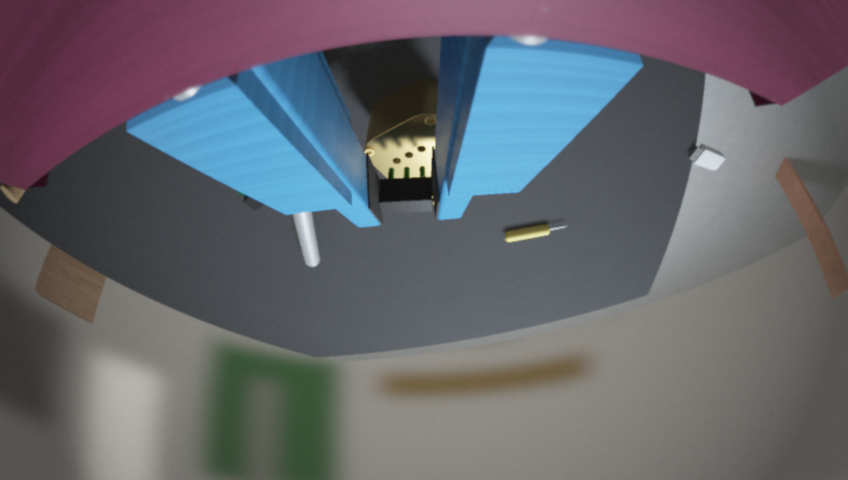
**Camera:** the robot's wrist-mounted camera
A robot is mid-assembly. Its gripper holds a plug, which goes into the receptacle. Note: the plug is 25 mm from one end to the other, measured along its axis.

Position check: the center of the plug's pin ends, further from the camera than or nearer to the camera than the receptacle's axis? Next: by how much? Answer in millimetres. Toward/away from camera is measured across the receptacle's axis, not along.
0.4 mm further
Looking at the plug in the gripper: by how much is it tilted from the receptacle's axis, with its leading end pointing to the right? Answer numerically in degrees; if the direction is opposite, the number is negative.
0
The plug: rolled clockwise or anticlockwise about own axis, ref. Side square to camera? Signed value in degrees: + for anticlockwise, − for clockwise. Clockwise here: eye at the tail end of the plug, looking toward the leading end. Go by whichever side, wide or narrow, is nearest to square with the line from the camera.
6
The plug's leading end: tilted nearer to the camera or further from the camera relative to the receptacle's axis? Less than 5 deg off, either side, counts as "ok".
ok
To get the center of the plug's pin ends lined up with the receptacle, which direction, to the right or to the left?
right
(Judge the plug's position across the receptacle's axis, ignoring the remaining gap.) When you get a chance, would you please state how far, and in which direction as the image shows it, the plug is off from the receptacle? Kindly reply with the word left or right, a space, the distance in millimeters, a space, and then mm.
left 1.0 mm
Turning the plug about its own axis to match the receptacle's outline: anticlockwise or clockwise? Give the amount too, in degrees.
29 deg anticlockwise
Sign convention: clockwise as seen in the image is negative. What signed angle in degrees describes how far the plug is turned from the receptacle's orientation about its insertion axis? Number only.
-29
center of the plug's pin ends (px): (406, 168)
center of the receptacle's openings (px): (408, 155)
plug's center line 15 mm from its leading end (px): (406, 190)
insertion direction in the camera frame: [-0.02, -0.85, 0.53]
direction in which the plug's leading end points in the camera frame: [-0.02, -0.85, 0.53]
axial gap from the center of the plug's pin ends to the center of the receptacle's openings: 10.1 mm
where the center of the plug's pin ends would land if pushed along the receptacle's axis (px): (407, 155)
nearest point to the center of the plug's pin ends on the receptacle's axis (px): (408, 168)
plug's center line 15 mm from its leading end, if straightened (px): (406, 190)
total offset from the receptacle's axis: 1.1 mm
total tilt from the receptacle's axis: 0 deg
